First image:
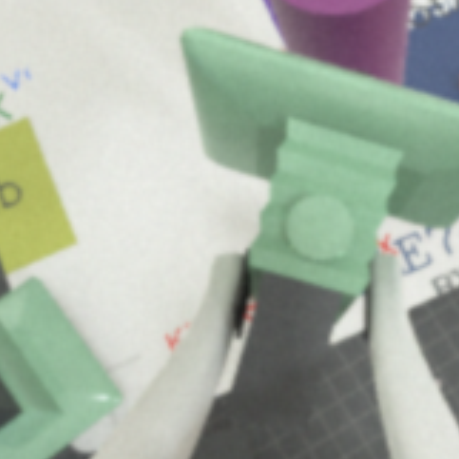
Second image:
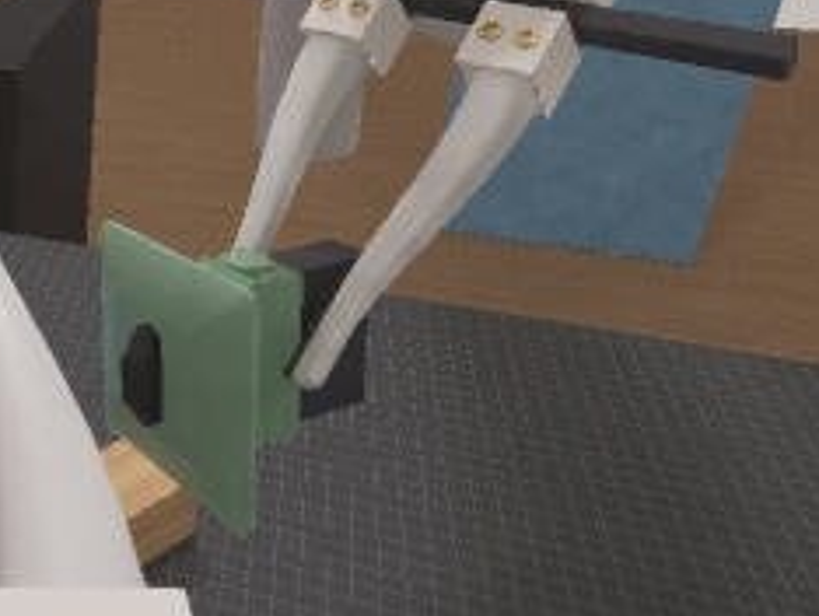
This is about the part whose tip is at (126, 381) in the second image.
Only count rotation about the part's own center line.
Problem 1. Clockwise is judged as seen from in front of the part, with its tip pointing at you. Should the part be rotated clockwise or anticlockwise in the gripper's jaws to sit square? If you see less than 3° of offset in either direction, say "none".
Clockwise
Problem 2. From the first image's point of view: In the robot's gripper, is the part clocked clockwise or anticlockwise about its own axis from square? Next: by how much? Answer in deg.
Clockwise, 7.1°
